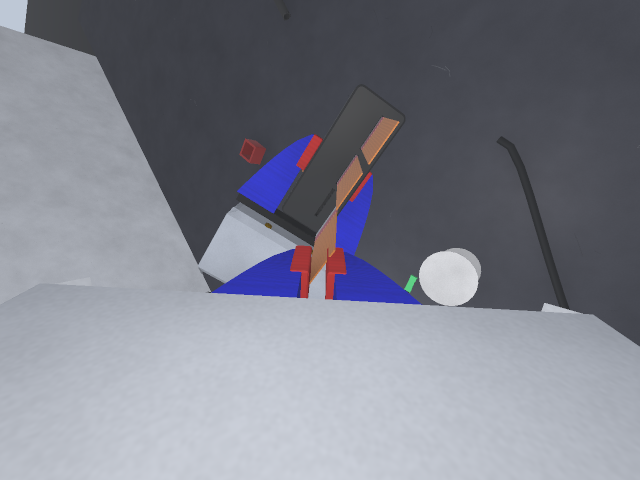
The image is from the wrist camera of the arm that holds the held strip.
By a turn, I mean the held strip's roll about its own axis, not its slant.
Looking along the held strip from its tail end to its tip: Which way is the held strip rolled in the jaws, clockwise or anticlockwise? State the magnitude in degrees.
Clockwise, 30°

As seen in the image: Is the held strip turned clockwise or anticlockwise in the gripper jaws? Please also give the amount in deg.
Clockwise, 30°

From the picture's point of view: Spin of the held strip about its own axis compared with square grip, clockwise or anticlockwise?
Clockwise
